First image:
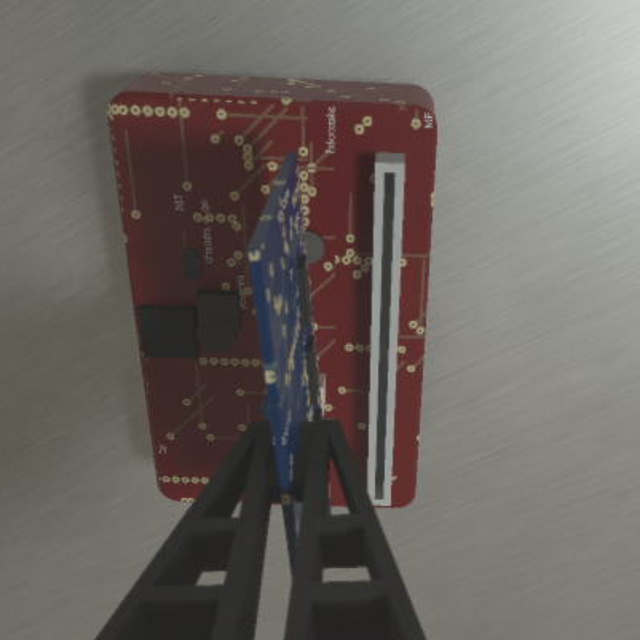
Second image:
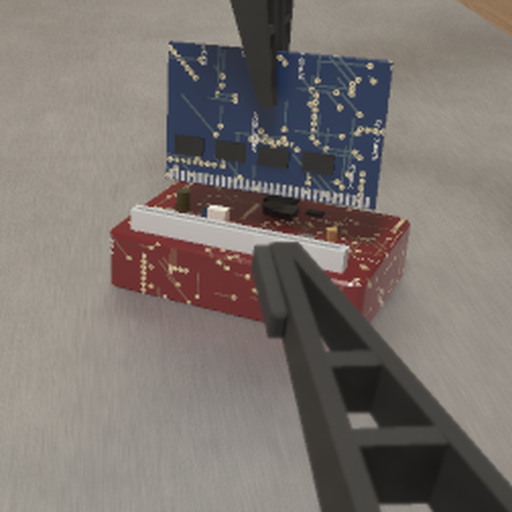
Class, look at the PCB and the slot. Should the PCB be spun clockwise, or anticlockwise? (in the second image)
clockwise
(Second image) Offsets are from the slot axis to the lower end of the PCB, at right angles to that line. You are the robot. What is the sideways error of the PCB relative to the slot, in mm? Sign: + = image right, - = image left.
+9.2 mm
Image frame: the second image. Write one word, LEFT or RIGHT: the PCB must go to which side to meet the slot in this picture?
LEFT
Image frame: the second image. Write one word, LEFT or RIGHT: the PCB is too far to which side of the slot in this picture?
RIGHT
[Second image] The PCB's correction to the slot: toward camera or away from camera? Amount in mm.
Toward camera, 10.5 mm.
